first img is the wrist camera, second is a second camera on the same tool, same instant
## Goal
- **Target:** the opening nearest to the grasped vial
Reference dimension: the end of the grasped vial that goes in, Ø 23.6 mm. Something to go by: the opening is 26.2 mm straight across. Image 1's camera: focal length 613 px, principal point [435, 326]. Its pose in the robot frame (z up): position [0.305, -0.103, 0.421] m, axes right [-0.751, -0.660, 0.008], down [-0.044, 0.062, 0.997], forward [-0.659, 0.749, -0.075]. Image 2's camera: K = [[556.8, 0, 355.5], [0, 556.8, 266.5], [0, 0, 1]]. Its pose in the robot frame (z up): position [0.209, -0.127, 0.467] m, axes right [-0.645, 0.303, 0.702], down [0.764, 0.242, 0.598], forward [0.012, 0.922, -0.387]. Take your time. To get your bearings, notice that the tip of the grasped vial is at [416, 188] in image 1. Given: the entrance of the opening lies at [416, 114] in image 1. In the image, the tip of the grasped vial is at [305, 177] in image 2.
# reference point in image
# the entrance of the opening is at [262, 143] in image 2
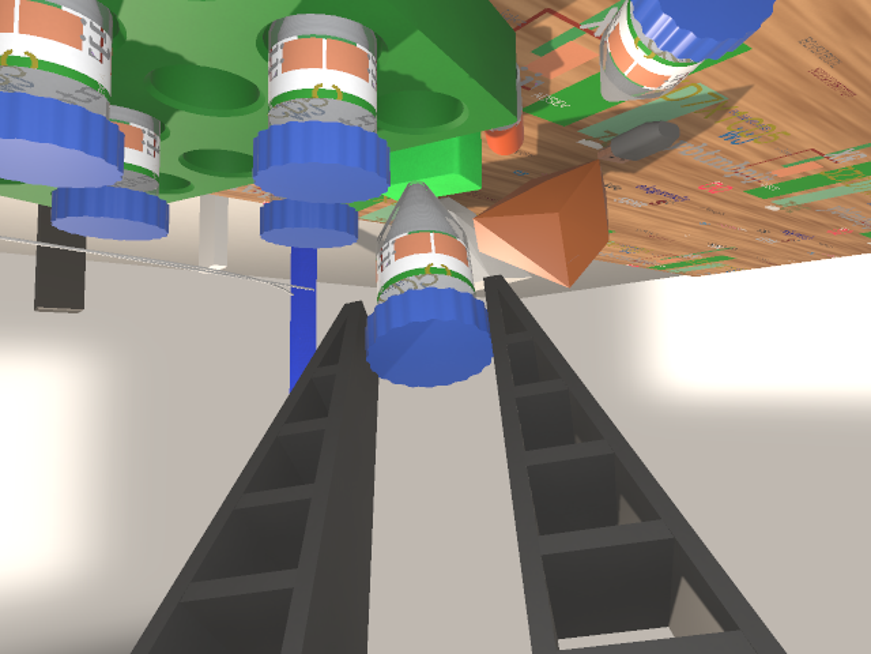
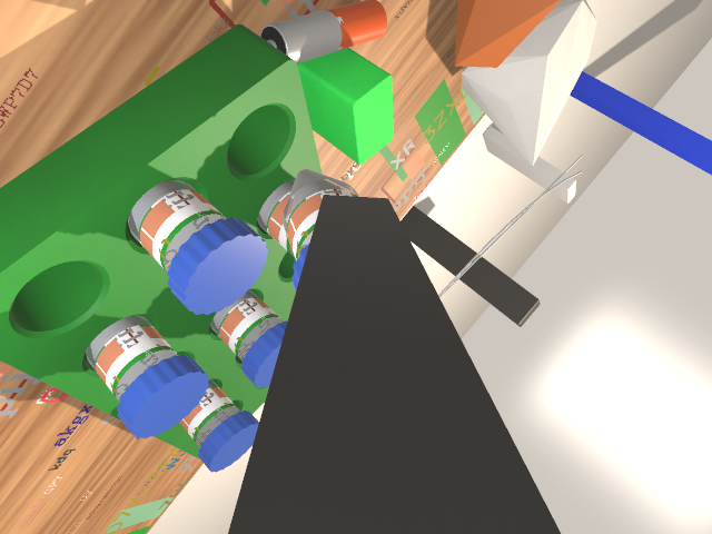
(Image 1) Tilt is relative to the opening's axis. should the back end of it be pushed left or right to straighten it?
left
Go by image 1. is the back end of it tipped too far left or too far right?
right
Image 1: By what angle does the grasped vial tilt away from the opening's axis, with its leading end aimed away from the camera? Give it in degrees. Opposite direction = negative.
+30
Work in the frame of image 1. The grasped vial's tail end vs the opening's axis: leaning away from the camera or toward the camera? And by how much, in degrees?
30° toward
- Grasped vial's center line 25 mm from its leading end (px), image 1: [422, 257]
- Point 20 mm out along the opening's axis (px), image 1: [417, 185]
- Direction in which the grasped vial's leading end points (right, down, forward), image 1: [-0.08, -0.83, 0.56]
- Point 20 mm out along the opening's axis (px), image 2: [303, 175]
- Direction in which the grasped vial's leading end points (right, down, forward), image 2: [-0.31, -0.62, 0.72]
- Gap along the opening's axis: 20.8 mm
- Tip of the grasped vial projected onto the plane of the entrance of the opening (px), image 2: [263, 143]
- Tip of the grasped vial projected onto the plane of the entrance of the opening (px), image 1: [416, 114]
